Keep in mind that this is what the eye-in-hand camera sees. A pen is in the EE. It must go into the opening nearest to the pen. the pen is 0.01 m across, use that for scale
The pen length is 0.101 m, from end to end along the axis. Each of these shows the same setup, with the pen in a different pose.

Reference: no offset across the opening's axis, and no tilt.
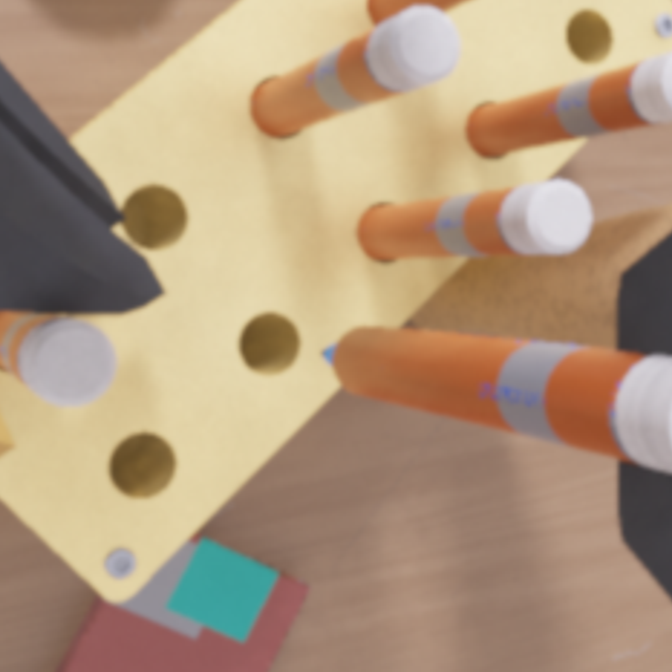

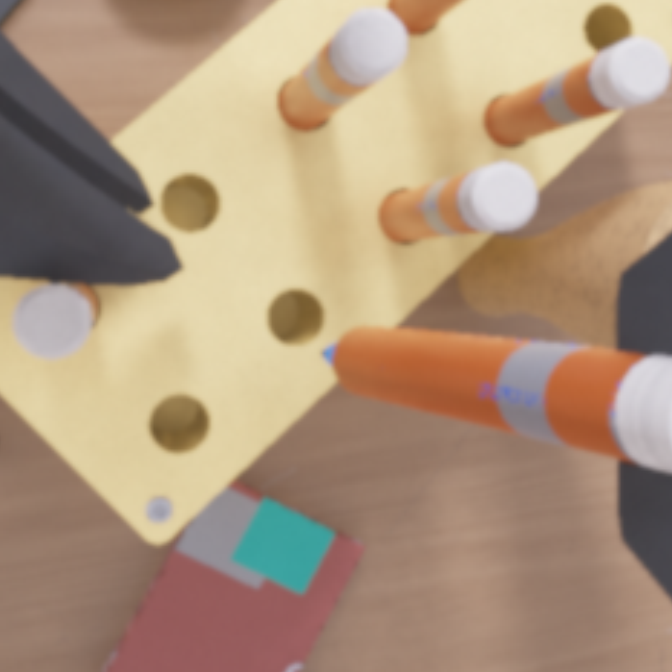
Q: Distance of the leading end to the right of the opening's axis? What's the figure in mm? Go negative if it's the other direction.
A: -3

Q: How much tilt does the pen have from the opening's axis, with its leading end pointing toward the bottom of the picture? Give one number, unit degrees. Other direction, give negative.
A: 0.1

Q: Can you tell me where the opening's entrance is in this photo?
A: [295, 317]

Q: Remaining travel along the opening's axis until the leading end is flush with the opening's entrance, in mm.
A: Hard to tell when looking along the axis: about 46 to 72 mm. A side view would help.

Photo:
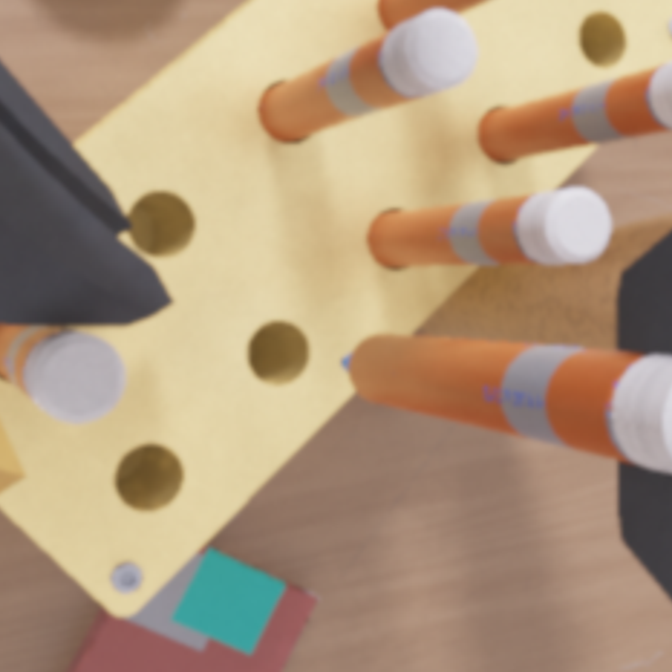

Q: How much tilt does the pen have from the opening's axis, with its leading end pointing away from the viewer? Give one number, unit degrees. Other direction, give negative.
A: 2.2

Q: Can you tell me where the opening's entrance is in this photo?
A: [278, 352]

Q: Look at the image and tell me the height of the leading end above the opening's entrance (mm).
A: 25 mm
